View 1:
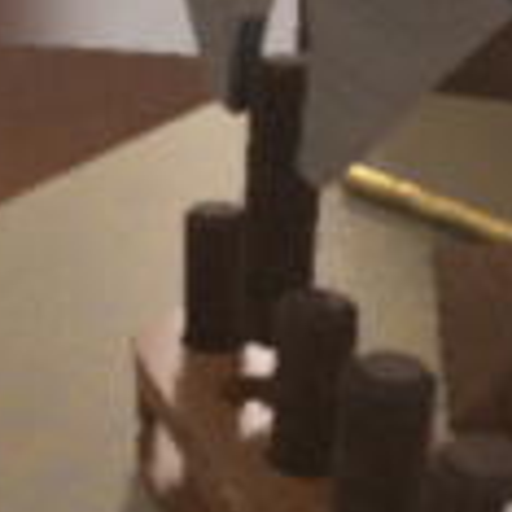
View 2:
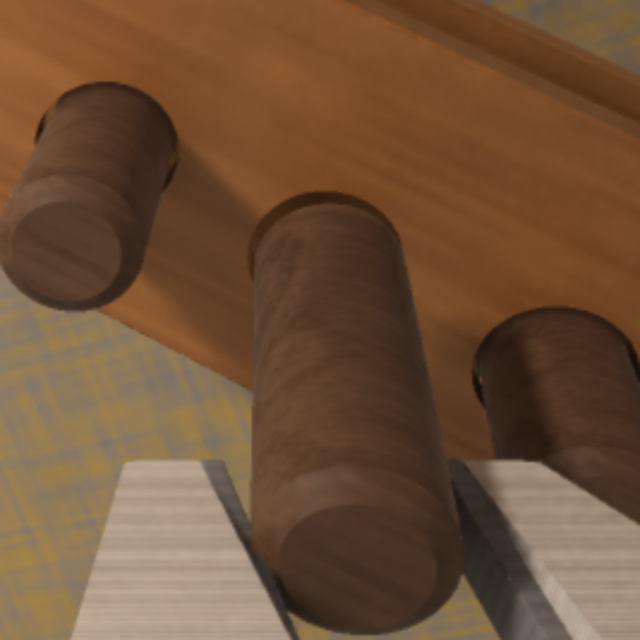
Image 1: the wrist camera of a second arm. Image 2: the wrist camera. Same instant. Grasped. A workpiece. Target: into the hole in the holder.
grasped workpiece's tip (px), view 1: (273, 338)
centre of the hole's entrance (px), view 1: (257, 391)
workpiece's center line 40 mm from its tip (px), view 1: (287, 107)
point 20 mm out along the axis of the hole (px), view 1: (260, 282)
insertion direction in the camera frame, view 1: [-0.03, 0.91, 0.41]
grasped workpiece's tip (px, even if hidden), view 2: (328, 261)
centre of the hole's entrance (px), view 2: (324, 258)
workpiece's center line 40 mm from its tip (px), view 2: (350, 500)
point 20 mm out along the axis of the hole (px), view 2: (323, 351)
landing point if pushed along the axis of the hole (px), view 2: (328, 224)
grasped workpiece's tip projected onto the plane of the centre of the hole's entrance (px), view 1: (271, 385)
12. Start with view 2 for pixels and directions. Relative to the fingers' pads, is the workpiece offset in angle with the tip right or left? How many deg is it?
right, 19 degrees
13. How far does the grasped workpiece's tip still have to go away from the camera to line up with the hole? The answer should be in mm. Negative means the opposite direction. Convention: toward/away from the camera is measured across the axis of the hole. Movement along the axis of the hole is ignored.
3
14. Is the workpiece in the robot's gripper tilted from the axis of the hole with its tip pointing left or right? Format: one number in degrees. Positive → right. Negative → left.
-2
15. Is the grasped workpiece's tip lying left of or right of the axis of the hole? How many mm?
0 mm
